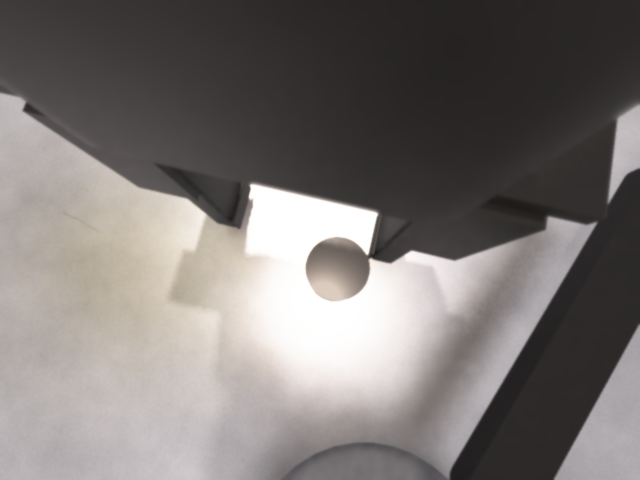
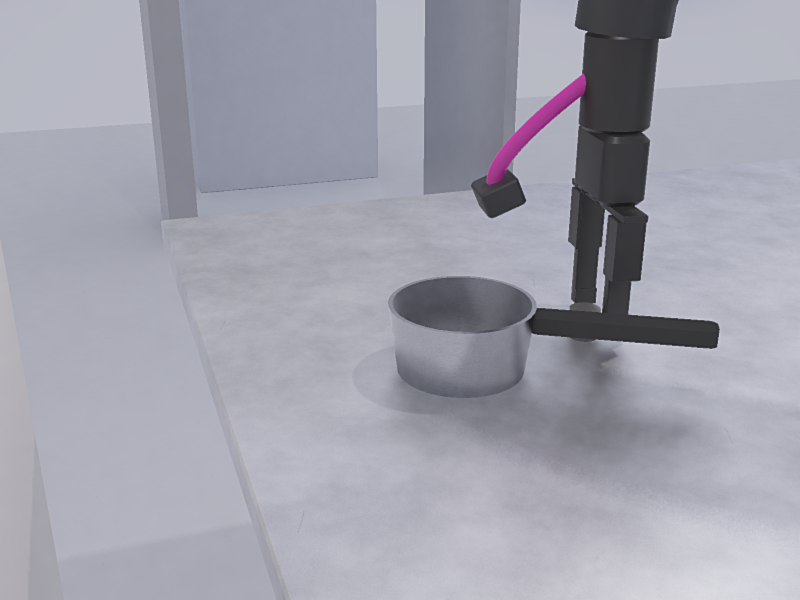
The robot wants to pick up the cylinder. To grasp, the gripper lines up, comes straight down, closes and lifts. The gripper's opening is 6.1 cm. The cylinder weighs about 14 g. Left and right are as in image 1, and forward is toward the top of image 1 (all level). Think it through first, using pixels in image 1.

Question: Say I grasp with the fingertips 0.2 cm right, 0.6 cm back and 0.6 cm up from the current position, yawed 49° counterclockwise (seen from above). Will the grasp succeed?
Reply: Open fingertips: [256, 271] and [365, 194]
Their height above the table: 1.4 cm
Way in: clear.
The fingers overlap it by 1.2 cm from their tips.
They only catch its edge, so the first finger pushes it aside.
Answer: No
